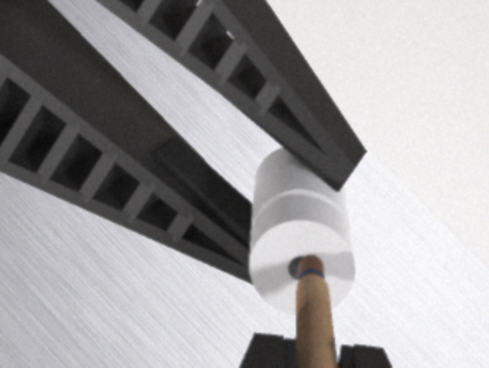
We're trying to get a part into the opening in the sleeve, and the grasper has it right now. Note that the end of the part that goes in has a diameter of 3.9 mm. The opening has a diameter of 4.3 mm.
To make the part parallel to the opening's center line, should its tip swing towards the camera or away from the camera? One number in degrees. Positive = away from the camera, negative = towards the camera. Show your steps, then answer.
If it were straight, the part would be seen about 36° from end-on
It's seen about 36° from end-on
Its rear end leans 36 - 36 = 0°
Final answer: 0

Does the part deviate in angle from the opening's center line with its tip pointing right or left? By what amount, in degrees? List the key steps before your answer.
Tip at (311, 264)
10 mm back along its center line: (313, 310)
If it were straight, that would be at (313, 310)
The difference has a component of 0.0 px left
At about 7.0 px/mm, that's 0.0 / 7.0 = 0.0 mm
Its rear end leans asin(0.0 / 10) = 0° that way
Final answer: 0°

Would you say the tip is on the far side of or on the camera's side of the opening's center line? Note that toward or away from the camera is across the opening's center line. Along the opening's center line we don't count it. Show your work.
Tip at (311, 264), opening at (302, 268)
Gap along the axis ≈ 0.1 mm
Pushed straight in, it lands at (311, 263)
Its miss has a component of 5.4 px towards the camera
Scale that way ≈ 5.82 px/mm
Offset = 5.4 / 5.82 = 0.9 mm
Final answer: Camera's side
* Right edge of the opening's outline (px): (316, 268)
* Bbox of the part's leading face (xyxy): [300, 254, 321, 273]
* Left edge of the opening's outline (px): (288, 268)
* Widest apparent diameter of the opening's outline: 28 px
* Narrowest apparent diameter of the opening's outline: 25 px
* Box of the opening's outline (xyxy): [288, 256, 316, 281]
